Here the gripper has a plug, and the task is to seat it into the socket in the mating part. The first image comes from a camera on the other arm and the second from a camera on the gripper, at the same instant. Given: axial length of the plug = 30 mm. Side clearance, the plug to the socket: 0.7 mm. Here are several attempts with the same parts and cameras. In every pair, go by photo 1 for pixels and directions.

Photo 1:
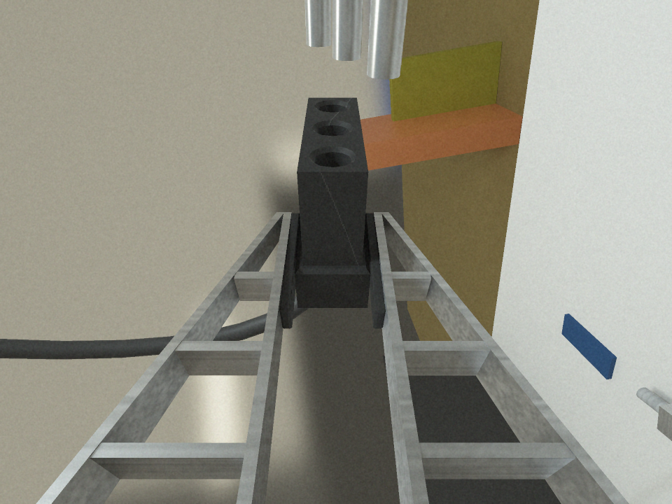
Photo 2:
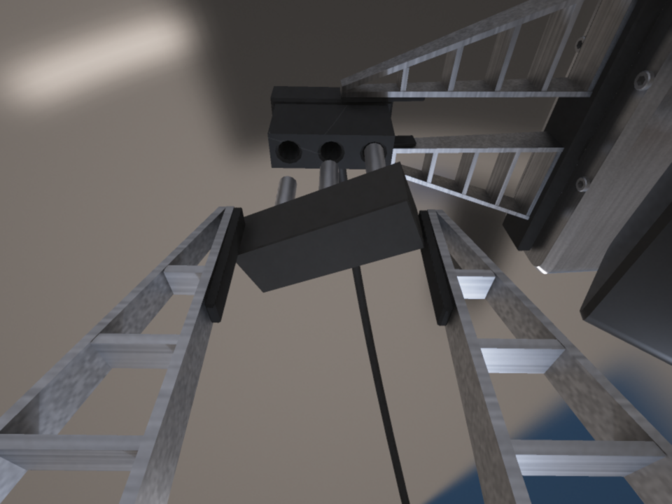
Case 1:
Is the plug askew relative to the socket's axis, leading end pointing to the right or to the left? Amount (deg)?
0°
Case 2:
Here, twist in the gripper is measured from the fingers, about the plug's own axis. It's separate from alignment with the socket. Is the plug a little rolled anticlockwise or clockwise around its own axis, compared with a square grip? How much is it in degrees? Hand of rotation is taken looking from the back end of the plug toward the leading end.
25° anticlockwise
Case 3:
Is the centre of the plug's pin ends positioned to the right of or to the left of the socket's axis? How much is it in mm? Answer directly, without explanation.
2 mm right
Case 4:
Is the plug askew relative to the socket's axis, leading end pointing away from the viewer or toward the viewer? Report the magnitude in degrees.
1° toward
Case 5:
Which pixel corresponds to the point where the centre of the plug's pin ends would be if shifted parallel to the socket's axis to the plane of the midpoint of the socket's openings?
[345, 126]

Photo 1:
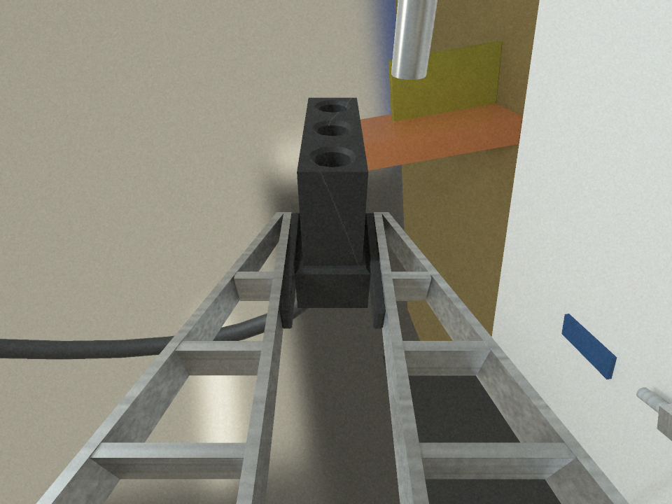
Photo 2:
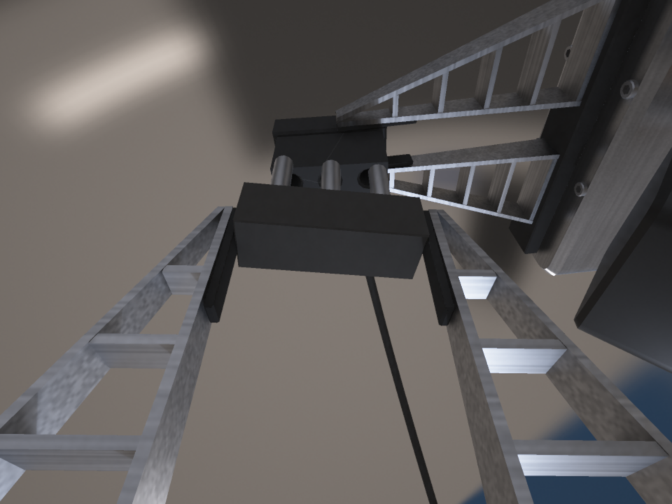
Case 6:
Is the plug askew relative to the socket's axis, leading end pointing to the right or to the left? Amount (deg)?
0°
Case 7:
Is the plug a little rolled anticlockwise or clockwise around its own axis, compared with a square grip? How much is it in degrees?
5° clockwise
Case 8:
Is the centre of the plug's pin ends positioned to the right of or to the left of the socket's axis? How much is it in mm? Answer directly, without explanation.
13 mm right
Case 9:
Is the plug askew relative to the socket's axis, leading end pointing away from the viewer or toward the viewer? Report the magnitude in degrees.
0°
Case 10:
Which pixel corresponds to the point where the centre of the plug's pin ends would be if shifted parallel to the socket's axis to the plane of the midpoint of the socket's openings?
[400, 130]

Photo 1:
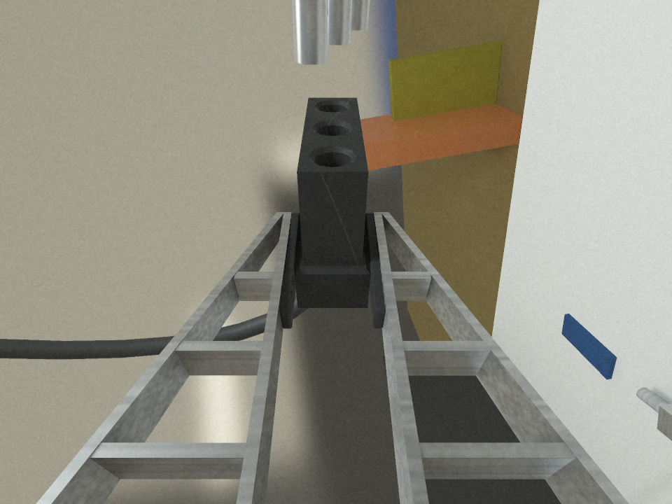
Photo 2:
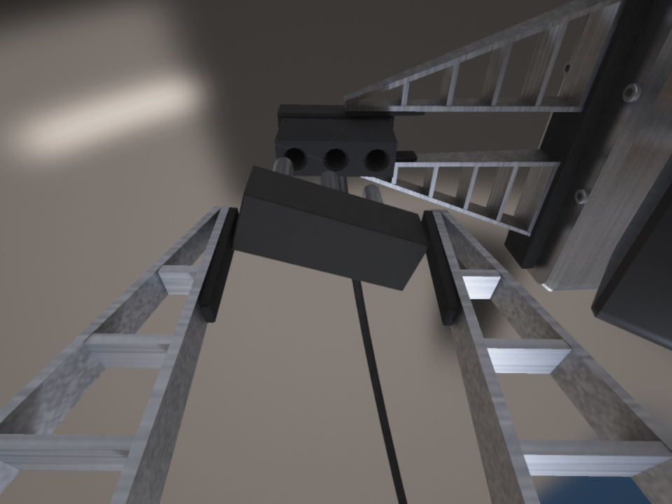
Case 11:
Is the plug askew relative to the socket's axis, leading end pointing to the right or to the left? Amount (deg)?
1° left
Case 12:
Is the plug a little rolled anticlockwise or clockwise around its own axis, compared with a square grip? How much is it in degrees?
18° clockwise
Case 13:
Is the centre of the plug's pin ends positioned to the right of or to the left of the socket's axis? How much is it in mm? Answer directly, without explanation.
1 mm right
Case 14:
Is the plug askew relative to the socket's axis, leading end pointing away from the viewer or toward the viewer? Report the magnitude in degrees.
2° away
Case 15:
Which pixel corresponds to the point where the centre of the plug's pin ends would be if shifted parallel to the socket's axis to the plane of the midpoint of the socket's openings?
[335, 123]
